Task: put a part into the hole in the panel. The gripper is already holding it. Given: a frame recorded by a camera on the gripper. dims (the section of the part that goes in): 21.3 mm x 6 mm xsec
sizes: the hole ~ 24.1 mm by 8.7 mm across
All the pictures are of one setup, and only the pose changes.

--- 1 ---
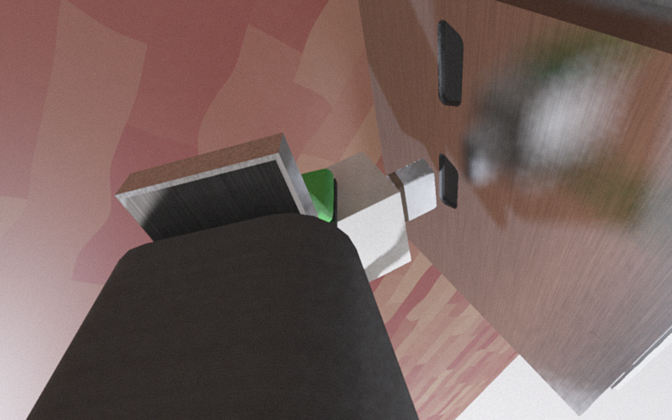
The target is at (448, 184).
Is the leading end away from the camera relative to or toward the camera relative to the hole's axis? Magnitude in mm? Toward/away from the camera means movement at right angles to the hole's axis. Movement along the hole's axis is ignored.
toward, 5 mm
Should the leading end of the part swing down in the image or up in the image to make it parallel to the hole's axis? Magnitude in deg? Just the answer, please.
up, 5 degrees
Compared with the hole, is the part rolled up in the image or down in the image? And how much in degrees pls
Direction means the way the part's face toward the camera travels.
up, 4 degrees
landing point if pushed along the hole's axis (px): (449, 174)
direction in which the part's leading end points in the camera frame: [0.89, -0.43, 0.13]

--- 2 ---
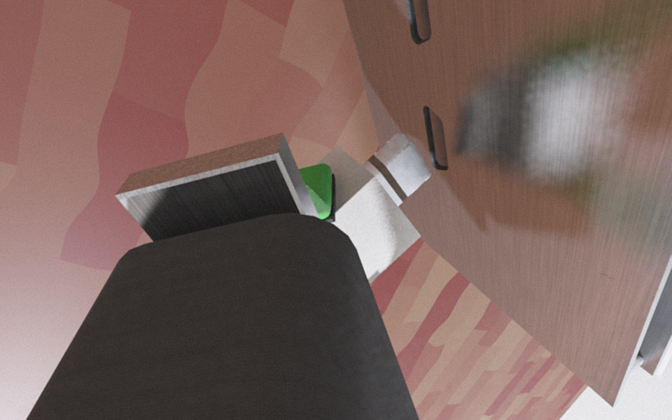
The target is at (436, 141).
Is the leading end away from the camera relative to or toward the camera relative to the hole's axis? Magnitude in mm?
toward, 2 mm
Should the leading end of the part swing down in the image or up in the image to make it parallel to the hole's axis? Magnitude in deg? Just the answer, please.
down, 14 degrees
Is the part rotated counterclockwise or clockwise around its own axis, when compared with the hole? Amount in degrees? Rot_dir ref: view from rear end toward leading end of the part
0 degrees
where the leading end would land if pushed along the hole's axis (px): (440, 142)
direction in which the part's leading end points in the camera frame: [0.73, -0.68, -0.02]

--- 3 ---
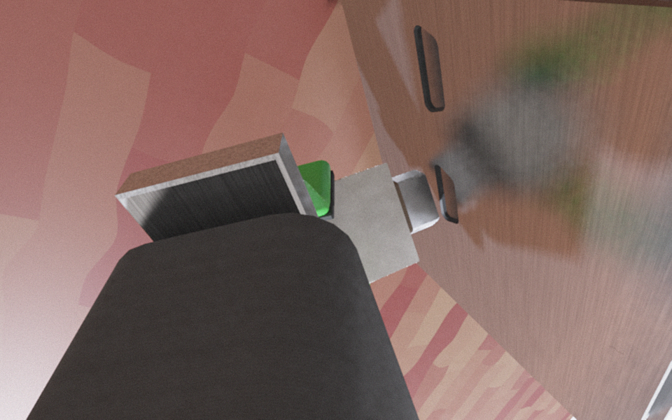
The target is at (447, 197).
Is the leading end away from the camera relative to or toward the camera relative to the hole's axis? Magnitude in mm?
away, 4 mm
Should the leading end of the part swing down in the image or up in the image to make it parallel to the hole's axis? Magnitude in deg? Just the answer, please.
up, 8 degrees
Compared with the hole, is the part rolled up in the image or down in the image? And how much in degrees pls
up, 32 degrees
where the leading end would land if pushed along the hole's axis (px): (437, 191)
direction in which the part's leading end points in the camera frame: [0.90, -0.34, 0.27]

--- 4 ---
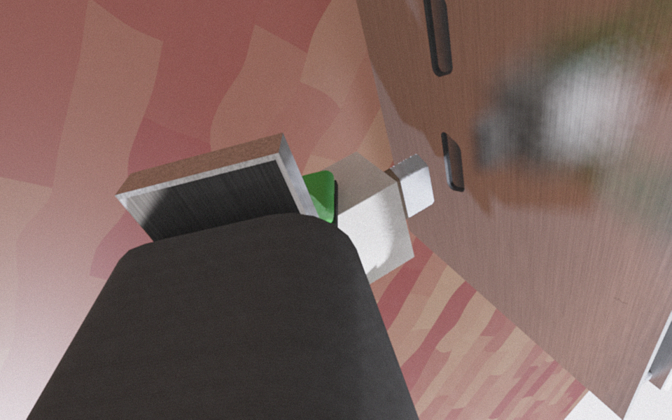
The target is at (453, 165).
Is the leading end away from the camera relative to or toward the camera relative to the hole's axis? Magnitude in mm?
0 mm
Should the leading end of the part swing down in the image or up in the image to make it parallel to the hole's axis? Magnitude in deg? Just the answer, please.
0 degrees
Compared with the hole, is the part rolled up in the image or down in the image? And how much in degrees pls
0 degrees
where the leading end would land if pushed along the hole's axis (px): (453, 165)
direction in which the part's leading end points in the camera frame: [0.86, -0.48, 0.19]

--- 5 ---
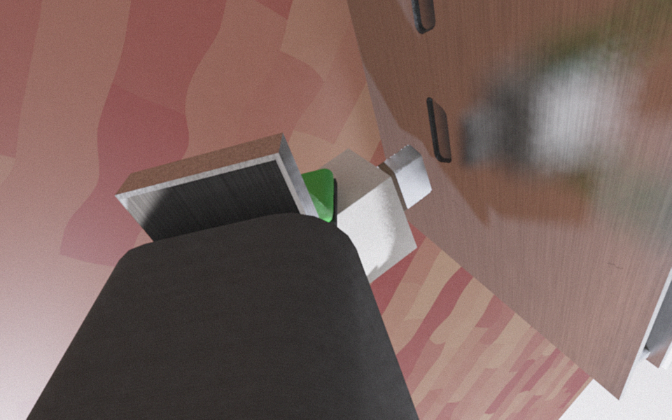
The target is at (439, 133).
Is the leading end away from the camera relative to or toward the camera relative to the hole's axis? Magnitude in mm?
away, 6 mm
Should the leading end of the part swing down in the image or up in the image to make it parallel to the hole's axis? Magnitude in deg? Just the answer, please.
down, 6 degrees
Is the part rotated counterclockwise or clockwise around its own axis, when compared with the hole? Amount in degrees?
0 degrees
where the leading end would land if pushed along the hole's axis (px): (443, 157)
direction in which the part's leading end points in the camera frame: [0.80, -0.57, 0.16]

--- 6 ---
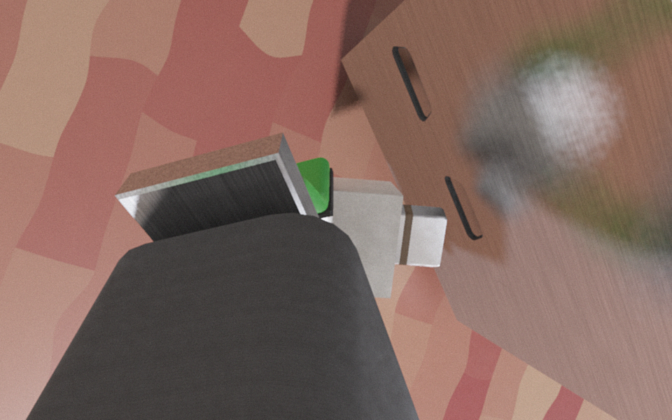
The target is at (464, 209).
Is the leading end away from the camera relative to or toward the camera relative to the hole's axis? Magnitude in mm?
away, 2 mm
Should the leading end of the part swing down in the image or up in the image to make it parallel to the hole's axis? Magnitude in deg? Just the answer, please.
up, 34 degrees
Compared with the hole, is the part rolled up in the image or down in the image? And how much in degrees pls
down, 5 degrees
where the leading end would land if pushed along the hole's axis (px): (469, 222)
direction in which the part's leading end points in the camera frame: [1.00, 0.08, 0.03]

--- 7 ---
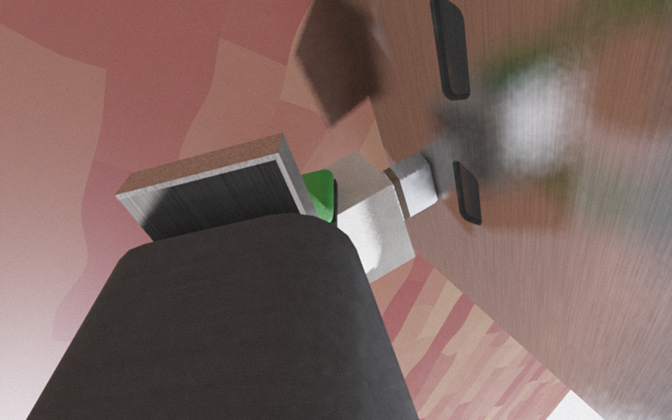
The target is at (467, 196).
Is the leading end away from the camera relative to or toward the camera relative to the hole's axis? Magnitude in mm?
away, 14 mm
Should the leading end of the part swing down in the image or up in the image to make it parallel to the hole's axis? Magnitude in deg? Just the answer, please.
up, 5 degrees
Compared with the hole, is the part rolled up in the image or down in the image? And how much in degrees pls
up, 3 degrees
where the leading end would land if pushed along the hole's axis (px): (429, 178)
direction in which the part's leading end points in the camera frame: [0.87, -0.49, 0.09]

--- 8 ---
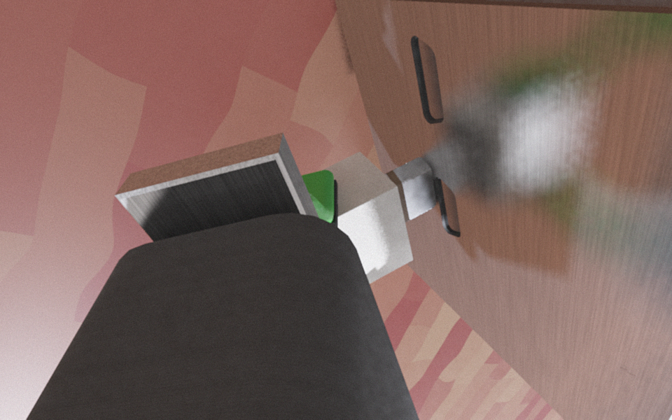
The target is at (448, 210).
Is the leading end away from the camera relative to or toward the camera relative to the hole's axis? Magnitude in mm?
away, 1 mm
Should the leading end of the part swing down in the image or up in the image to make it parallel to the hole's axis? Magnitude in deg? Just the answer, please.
up, 3 degrees
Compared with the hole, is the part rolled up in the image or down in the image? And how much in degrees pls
down, 3 degrees
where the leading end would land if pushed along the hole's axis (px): (430, 183)
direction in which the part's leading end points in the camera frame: [0.88, -0.45, 0.14]
